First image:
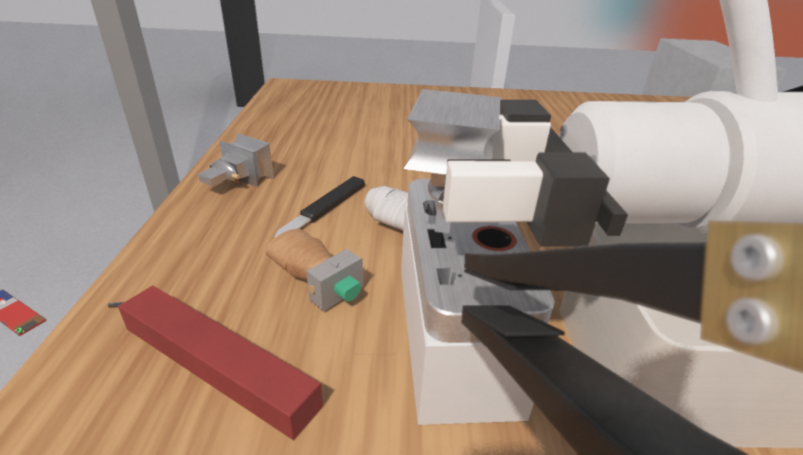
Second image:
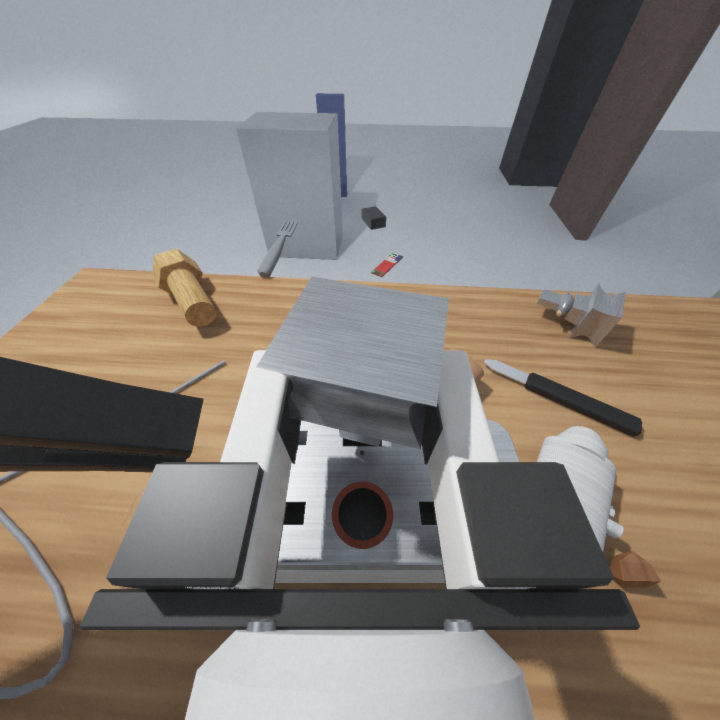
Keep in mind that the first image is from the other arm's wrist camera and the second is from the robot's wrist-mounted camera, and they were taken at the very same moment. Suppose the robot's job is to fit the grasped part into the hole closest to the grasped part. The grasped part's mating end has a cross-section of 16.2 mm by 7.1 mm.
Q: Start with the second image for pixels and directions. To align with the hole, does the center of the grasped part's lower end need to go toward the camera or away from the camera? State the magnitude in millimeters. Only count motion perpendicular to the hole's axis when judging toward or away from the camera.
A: 3 mm away
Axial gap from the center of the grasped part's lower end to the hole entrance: 9 mm
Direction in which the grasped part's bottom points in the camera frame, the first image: [-0.04, 0.83, 0.56]
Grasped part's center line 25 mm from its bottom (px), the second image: [361, 401]
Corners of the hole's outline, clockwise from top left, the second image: [342, 429], [381, 429], [382, 446], [342, 446]
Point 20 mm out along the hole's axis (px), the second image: [362, 414]
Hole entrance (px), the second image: [362, 437]
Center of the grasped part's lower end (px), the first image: [443, 223]
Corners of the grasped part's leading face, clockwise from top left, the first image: [438, 215], [452, 216], [448, 233], [435, 231]
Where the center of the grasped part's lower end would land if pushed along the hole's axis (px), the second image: [361, 443]
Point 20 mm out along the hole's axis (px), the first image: [440, 204]
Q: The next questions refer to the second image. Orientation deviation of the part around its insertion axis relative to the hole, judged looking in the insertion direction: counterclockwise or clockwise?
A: clockwise
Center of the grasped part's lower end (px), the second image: [361, 434]
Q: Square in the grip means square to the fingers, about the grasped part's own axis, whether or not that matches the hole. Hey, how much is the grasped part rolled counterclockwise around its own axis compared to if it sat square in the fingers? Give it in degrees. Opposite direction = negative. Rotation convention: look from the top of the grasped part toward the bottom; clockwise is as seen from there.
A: -15
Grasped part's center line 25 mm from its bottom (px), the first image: [448, 179]
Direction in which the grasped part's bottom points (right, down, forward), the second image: [0.00, 0.64, 0.77]
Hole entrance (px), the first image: [436, 238]
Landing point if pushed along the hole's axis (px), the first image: [442, 238]
